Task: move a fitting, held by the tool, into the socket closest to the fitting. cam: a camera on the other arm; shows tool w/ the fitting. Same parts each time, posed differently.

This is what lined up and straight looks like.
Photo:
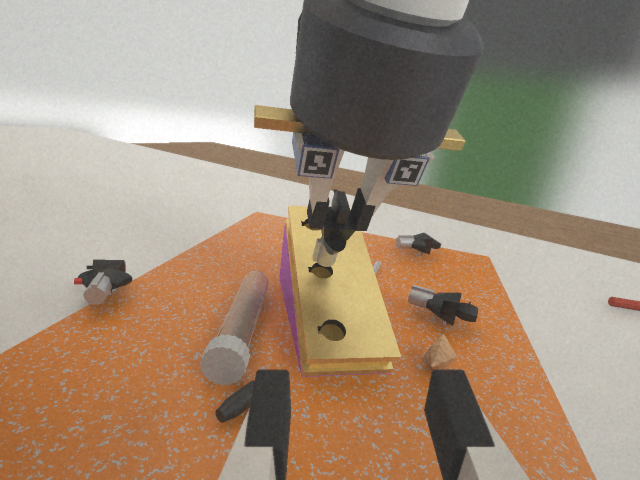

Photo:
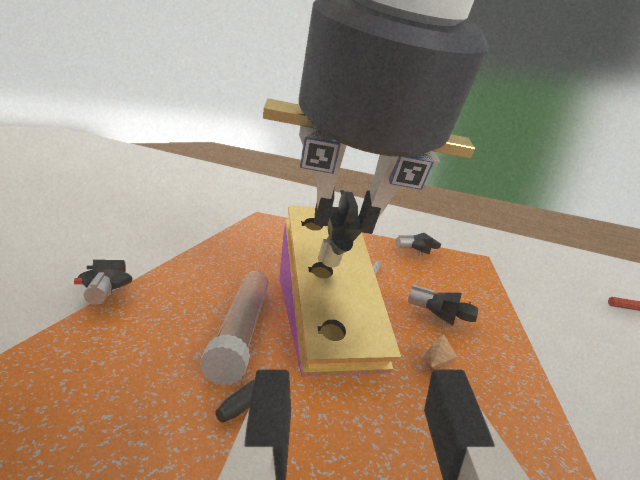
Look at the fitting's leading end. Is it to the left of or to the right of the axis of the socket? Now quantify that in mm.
Right, 3 mm
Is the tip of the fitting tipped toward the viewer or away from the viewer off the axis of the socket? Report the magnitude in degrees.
Toward, 2.2°
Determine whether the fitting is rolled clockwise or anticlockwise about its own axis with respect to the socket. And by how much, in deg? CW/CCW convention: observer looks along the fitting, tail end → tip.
Anticlockwise, 1.2°
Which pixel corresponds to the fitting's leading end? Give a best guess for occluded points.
(330, 260)
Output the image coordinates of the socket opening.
(322, 270)
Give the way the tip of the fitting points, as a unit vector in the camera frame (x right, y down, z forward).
[-0.22, 0.74, 0.63]

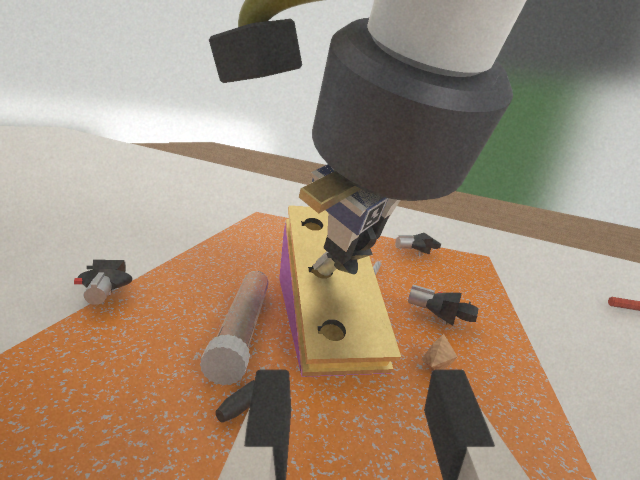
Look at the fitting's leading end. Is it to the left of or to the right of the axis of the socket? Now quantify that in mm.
0 mm
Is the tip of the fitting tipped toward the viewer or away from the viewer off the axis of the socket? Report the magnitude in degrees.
Away, 7.0°
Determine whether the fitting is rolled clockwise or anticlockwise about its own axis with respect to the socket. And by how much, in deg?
Anticlockwise, 17.7°
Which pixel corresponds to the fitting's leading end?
(323, 266)
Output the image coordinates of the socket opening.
(322, 270)
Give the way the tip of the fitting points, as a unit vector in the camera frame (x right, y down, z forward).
[-0.51, 0.49, 0.71]

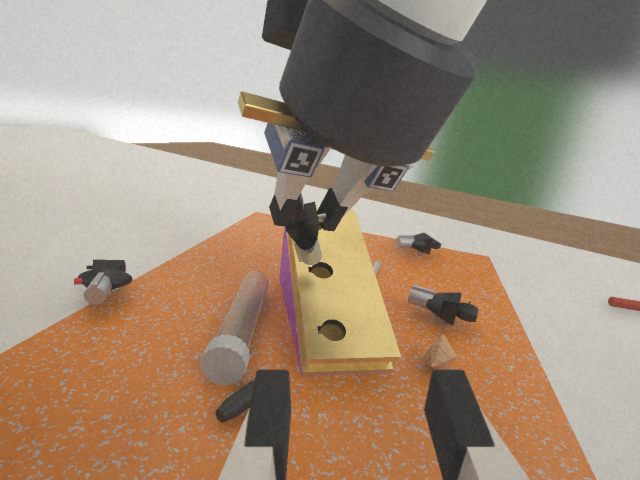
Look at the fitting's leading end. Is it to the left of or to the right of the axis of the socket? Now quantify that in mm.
Left, 8 mm
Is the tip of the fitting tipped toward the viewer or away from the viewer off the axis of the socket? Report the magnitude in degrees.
Away, 5.8°
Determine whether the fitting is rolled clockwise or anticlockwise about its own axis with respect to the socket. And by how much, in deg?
Clockwise, 0.5°
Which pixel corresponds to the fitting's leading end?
(312, 257)
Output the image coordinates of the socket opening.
(322, 270)
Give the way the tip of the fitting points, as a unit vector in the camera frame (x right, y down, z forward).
[0.17, 0.70, 0.69]

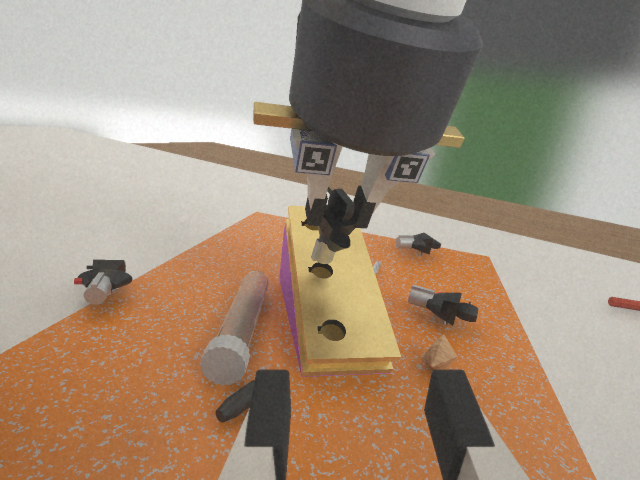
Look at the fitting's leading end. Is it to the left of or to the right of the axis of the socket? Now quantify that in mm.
Left, 2 mm
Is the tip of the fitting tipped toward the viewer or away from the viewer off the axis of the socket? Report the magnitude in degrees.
Toward, 0.8°
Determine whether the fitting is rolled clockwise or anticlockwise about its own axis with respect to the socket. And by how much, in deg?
Anticlockwise, 21.0°
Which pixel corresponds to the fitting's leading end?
(323, 257)
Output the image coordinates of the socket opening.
(322, 270)
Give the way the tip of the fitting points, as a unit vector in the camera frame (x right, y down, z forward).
[-0.23, 0.72, 0.65]

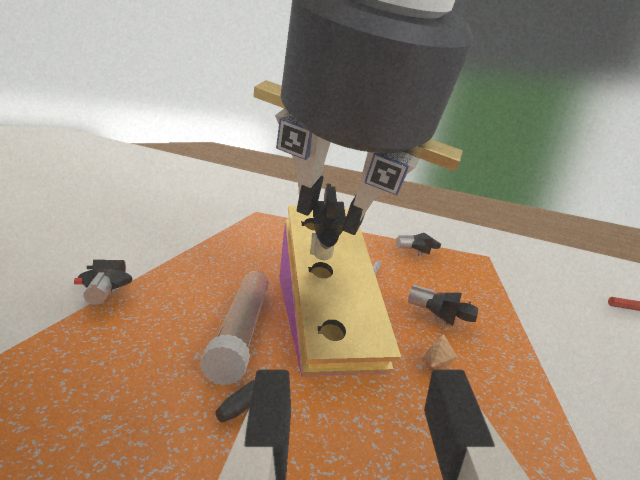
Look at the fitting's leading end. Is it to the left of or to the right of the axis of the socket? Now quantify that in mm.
Left, 3 mm
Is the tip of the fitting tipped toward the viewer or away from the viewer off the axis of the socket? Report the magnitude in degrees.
Away, 5.0°
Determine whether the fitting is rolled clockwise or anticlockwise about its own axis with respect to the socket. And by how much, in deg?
Clockwise, 4.3°
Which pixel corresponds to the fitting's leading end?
(323, 253)
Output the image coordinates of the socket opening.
(322, 270)
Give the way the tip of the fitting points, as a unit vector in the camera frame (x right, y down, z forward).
[-0.09, 0.68, 0.72]
